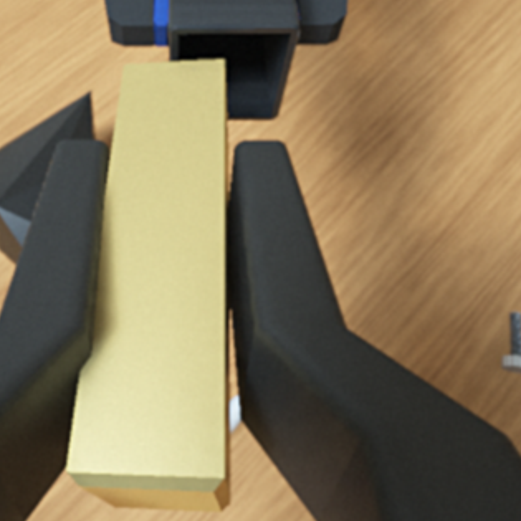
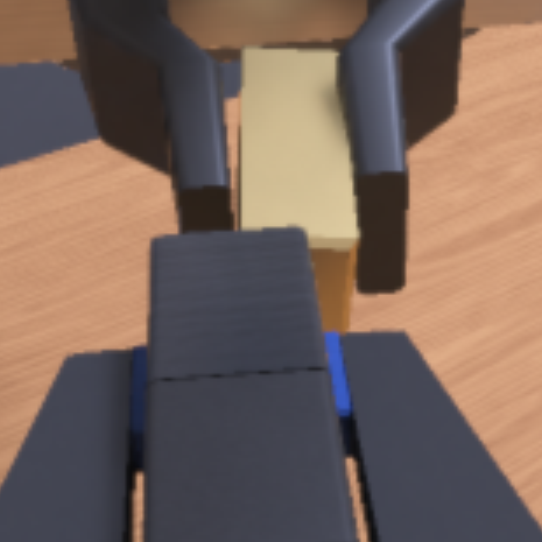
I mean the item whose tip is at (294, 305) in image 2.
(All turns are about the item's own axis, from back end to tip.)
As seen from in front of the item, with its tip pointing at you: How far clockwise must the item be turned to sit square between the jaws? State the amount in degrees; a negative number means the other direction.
-6

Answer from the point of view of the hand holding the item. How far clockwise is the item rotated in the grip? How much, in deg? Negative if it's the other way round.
-6

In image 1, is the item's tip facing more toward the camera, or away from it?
away

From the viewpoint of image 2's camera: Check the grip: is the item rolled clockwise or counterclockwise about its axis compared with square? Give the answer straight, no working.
clockwise
